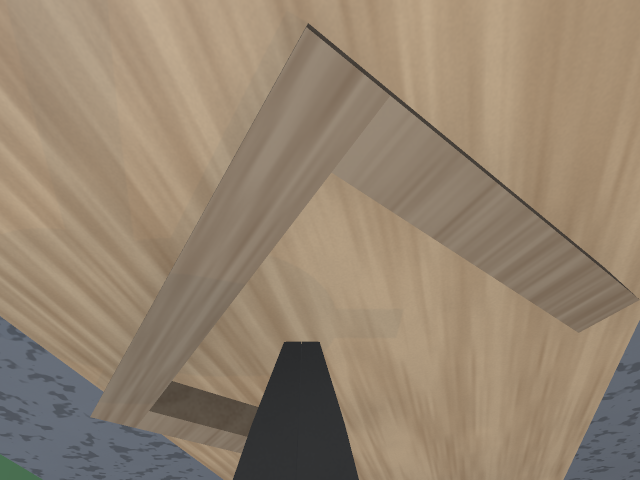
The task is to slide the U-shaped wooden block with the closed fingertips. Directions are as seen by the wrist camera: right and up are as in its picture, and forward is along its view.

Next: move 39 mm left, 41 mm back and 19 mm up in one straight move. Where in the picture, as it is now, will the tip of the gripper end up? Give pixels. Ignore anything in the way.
(98, 321)

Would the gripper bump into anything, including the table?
No

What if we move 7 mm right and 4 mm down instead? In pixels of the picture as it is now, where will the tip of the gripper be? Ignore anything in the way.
(322, 357)

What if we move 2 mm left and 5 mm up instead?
(296, 330)
